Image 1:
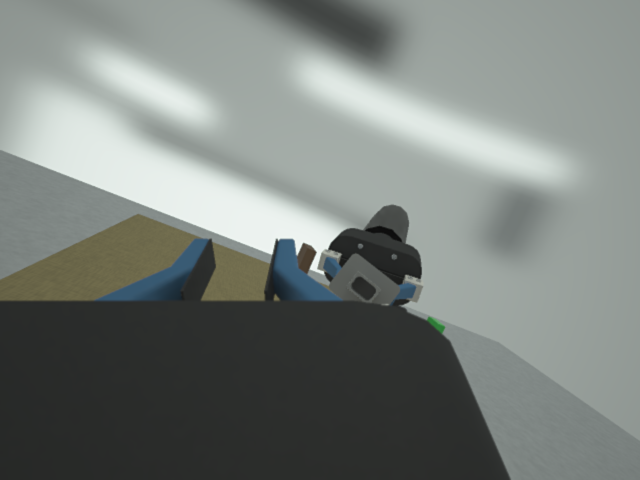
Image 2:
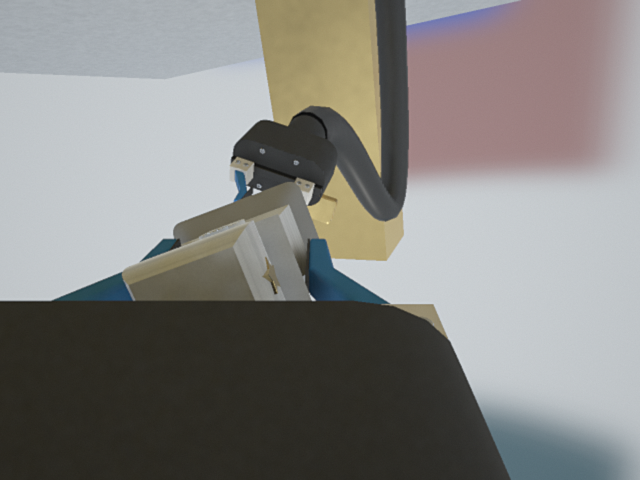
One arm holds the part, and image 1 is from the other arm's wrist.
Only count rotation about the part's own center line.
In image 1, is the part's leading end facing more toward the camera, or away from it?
toward
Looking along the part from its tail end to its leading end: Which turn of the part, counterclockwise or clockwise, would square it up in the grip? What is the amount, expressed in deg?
20.3° clockwise
